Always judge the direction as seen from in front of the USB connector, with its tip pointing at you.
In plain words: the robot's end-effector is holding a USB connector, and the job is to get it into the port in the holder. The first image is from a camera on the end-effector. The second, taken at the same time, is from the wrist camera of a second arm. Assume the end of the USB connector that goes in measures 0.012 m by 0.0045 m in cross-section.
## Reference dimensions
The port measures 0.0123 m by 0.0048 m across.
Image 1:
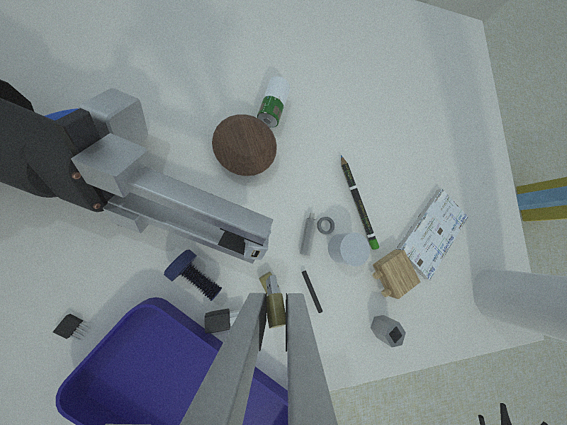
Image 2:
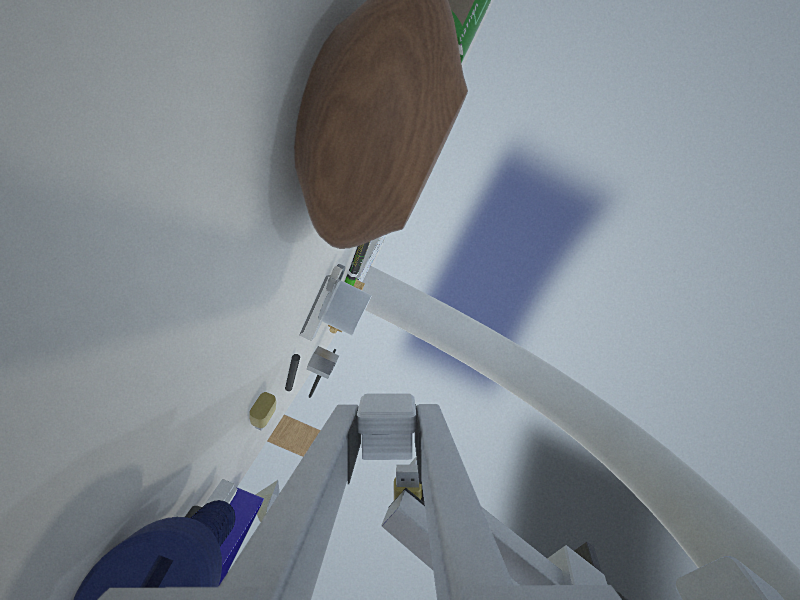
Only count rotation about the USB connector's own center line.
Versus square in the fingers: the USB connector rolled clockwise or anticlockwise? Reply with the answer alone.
Anticlockwise
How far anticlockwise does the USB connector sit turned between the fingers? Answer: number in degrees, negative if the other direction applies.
17
